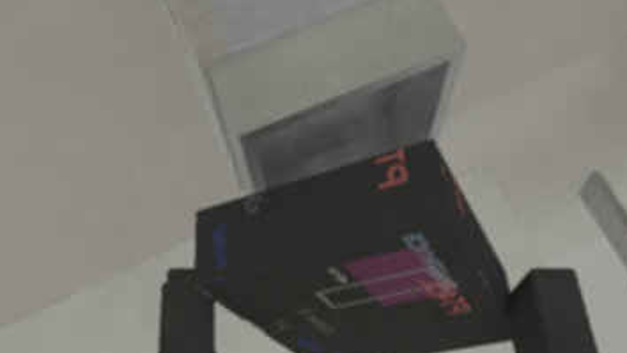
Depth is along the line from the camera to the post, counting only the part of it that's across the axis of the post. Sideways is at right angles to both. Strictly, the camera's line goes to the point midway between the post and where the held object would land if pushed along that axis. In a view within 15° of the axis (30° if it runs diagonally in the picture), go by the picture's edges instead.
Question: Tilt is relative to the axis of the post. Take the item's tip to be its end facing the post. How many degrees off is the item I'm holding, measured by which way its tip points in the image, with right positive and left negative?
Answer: 17°
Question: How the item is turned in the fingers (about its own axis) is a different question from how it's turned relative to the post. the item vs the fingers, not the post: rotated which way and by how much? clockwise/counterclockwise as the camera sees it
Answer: counterclockwise, 30°
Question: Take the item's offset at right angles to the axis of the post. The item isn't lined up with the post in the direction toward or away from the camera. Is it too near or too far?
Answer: Too far
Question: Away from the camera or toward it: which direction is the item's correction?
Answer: Toward the camera.
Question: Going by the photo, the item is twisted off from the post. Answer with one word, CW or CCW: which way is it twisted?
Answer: CCW
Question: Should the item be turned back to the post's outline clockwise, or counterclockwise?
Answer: clockwise
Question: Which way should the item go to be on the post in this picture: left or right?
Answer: right
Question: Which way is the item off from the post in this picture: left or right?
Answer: left
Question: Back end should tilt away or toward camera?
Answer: away
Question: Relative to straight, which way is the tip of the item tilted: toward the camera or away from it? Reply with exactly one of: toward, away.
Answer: away
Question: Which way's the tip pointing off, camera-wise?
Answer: Away from the camera.
